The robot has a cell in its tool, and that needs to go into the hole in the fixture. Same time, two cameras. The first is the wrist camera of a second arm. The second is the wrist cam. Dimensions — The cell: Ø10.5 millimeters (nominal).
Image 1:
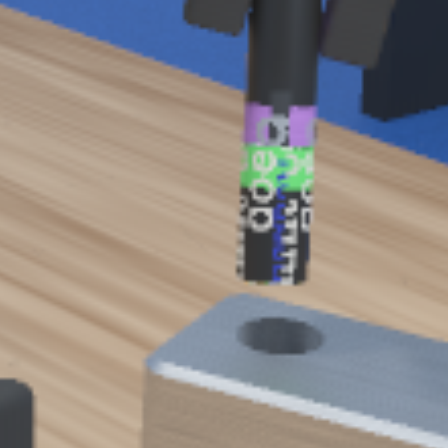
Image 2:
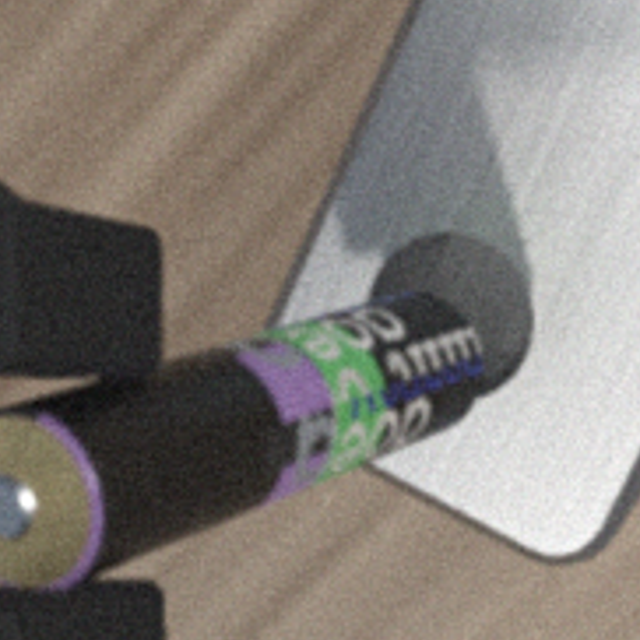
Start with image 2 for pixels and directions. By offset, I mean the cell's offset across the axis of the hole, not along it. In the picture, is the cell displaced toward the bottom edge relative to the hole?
Yes

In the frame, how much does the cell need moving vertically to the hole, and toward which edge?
1.9 mm, toward the top edge

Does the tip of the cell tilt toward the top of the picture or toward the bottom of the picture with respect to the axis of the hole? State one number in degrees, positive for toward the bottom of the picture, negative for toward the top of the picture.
-1

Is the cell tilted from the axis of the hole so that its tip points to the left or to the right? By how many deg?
15 degrees right

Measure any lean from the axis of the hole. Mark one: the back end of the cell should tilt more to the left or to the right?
right
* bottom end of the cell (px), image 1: (271, 280)
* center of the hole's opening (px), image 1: (279, 336)
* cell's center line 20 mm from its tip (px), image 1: (278, 143)
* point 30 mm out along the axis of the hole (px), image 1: (295, 142)
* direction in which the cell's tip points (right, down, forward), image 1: [-0.05, 1.00, 0.00]
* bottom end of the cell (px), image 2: (421, 362)
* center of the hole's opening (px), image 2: (449, 318)
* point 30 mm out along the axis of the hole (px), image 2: (331, 392)
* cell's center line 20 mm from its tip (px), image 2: (267, 416)
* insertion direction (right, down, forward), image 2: [0.24, -0.19, 0.95]
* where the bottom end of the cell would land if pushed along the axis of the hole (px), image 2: (450, 342)
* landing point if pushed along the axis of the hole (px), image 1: (267, 335)
